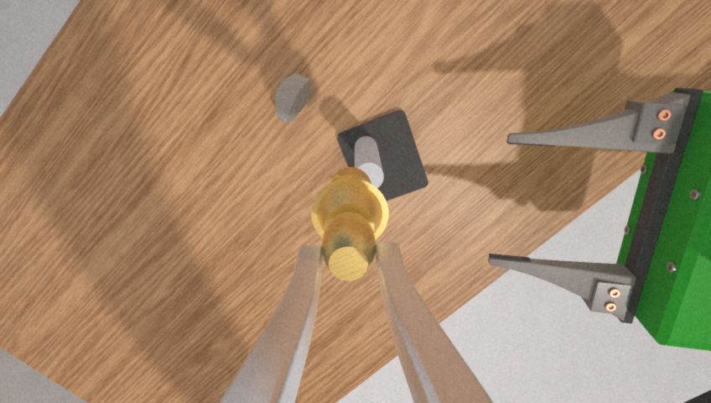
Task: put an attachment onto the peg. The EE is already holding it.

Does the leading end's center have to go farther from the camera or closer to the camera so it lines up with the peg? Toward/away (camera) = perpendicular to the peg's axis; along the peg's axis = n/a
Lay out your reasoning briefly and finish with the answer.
Leading end at (350, 186), peg at (369, 177)
Gap along the axis ≈ 23.9 mm
Pushed straight on, it lands at (351, 172)
Its miss has a component of 5.7 px closer to the camera
Scale that way ≈ 1.86 px/mm
Offset = 5.7 / 1.86 = 3.1 mm
Answer: Farther
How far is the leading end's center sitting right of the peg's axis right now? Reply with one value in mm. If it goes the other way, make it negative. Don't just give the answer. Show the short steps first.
Leading end at (350, 186), peg at (369, 177)
Gap along the axis ≈ 23.9 mm
Pushed straight on, it lands at (351, 172)
Its miss has a component of 17.7 px left
Scale that way ≈ 1.94 px/mm
Offset = 17.7 / 1.94 = 9.1 mm
Answer: -9.1
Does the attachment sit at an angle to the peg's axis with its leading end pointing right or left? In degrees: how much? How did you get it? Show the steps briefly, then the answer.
Leading end at (350, 186)
50 mm back along its center line: (349, 238)
If it were straight, that would be at (349, 233)
The difference has a component of 0.5 px left
At about 2.88 px/mm, that's 0.5 / 2.88 = 0.2 mm
Its tail end leans asin(0.2 / 50) = 0° that way
Answer: 0°
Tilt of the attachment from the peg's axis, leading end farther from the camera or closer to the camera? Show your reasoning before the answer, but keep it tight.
Leading end at (350, 186)
50 mm back along its center line: (349, 238)
If it were straight, that would be at (349, 233)
The difference has a component of 5.5 px farther from the camera
At about 2.62 px/mm, that's 5.5 / 2.62 = 2.1 mm
Its tail end leans asin(2.1 / 50) = 2° that way, so its leading end points closer to the camera
Answer: Closer
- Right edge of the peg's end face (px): (383, 176)
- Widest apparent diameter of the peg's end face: 29 px
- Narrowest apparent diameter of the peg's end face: 28 px
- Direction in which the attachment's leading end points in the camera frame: [0.01, -0.39, 0.92]
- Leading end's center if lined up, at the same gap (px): (370, 192)
